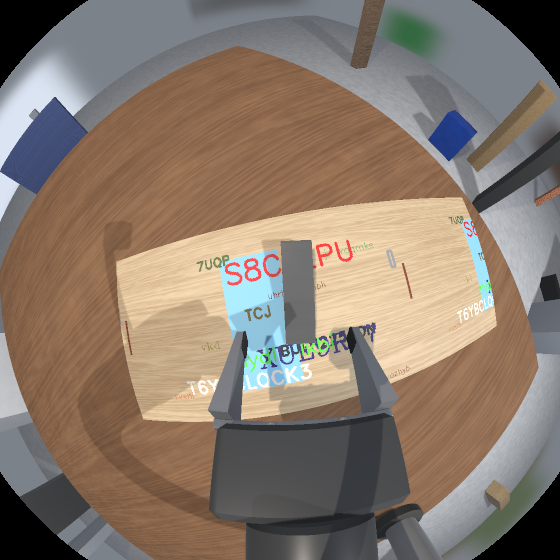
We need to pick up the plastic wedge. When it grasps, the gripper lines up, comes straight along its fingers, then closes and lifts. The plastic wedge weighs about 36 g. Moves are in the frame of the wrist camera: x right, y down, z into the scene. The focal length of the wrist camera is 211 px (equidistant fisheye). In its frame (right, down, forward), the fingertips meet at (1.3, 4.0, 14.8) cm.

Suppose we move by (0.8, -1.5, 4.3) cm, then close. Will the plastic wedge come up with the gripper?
No.

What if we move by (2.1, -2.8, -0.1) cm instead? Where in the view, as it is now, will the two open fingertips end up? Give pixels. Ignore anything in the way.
(275, 298) and (374, 294)

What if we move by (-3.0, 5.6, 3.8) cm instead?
(225, 379) and (301, 379)

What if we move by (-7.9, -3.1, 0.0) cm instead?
(151, 292) and (238, 290)

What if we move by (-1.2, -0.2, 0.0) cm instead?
(230, 333) and (332, 330)

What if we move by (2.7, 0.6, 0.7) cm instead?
(283, 341) and (375, 335)

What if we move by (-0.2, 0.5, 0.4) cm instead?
(244, 341) and (342, 337)
